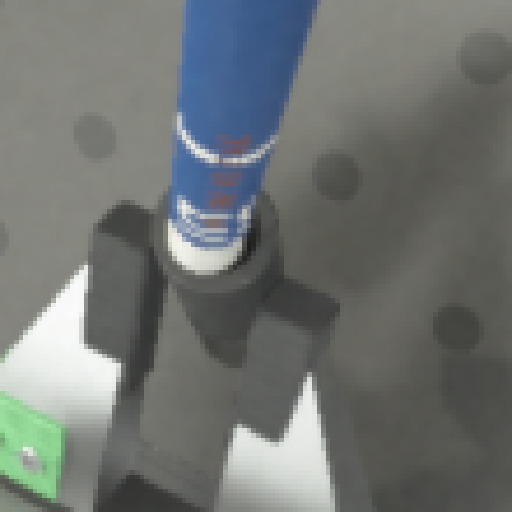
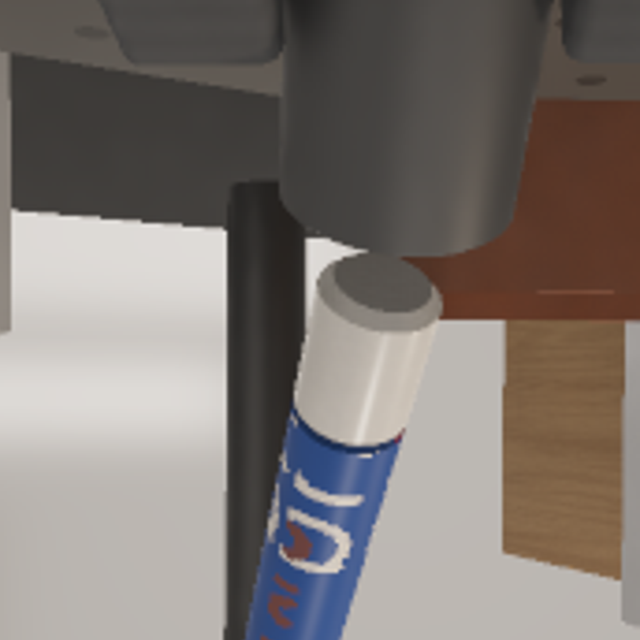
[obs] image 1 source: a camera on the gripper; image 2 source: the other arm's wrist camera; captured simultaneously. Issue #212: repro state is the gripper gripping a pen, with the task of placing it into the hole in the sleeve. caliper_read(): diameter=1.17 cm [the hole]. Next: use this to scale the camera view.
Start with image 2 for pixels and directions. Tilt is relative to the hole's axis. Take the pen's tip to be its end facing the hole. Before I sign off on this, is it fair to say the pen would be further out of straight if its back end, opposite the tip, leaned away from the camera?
Yes
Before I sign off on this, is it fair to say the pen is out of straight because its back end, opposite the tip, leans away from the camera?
Yes
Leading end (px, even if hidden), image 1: (205, 238)
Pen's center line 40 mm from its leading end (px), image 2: (297, 620)
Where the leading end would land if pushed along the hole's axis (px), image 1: (208, 247)
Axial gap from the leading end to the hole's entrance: 5.1 mm
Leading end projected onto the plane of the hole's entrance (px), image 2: (389, 216)
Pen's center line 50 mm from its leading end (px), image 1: (232, 94)
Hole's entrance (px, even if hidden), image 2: (396, 200)
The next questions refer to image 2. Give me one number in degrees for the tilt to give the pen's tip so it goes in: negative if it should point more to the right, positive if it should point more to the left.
+7°
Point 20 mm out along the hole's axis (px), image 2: (372, 424)
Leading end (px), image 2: (383, 281)
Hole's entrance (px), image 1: (214, 229)
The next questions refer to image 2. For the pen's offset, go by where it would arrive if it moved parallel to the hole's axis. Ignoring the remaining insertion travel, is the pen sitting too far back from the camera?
No.
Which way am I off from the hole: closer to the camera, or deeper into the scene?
Closer to the camera.
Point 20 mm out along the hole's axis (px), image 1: (200, 183)
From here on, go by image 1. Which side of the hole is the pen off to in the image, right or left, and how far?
Left, 0.7 mm
